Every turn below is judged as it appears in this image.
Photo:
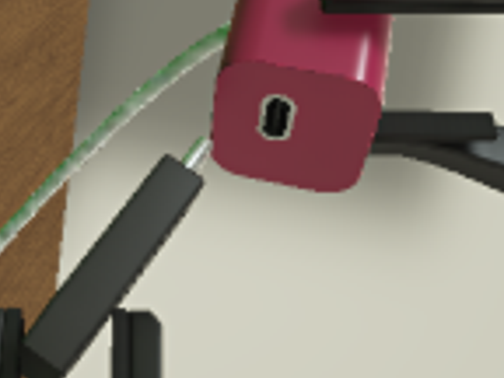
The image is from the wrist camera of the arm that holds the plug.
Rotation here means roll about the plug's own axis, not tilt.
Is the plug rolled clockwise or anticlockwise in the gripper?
clockwise
